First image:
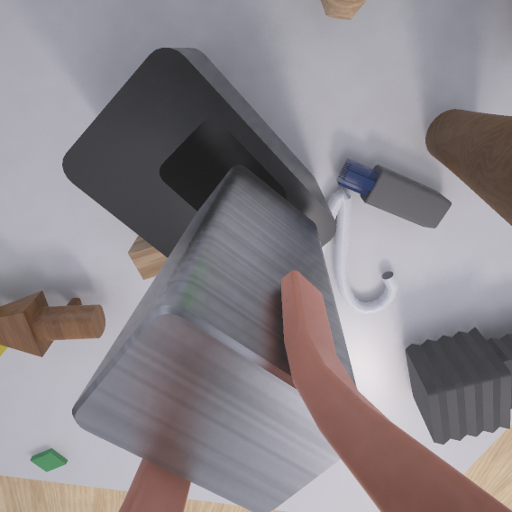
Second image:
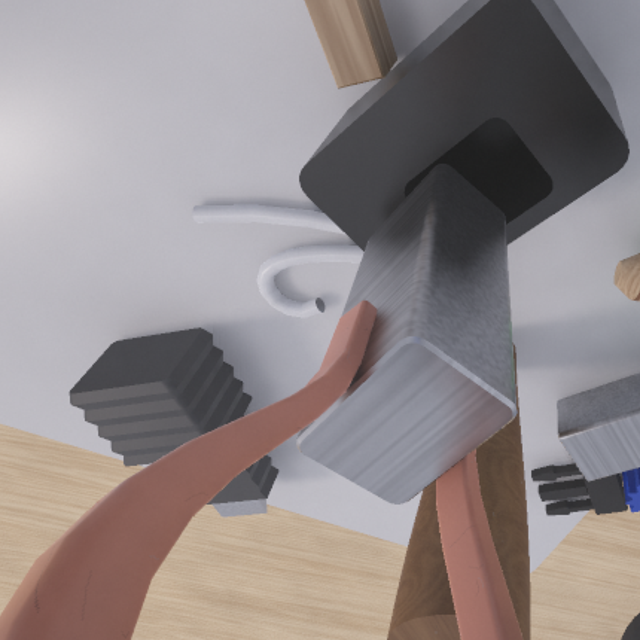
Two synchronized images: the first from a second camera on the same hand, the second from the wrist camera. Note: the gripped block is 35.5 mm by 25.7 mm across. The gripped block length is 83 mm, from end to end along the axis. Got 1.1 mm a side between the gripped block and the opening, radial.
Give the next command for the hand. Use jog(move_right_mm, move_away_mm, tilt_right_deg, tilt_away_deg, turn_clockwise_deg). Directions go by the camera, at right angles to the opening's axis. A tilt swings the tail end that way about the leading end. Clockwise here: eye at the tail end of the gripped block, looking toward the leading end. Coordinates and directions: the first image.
jog(-12.0, -9.6, 4, 3, 8)

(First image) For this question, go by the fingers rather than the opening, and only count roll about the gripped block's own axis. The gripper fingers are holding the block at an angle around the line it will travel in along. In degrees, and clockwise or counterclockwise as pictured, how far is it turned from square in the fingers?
6 degrees, counterclockwise
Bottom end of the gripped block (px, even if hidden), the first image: (256, 222)
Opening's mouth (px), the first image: (224, 184)
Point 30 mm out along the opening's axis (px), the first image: (216, 220)
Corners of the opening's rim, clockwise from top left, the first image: (211, 112), (291, 196), (235, 245), (153, 172)
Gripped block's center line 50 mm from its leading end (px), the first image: (243, 301)
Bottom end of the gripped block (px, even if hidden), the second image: (436, 230)
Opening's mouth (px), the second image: (477, 189)
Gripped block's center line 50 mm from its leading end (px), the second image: (420, 328)
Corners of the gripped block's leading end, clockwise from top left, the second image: (442, 161), (506, 217), (430, 292), (367, 243)
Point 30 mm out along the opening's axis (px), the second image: (467, 240)
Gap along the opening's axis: 8 mm
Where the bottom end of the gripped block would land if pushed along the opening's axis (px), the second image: (439, 218)
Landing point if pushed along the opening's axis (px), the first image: (256, 214)

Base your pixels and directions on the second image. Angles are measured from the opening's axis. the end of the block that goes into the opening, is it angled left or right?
left

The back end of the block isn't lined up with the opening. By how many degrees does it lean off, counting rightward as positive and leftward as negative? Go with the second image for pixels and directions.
+3°

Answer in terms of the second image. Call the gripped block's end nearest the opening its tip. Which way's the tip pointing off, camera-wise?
Away from the camera.
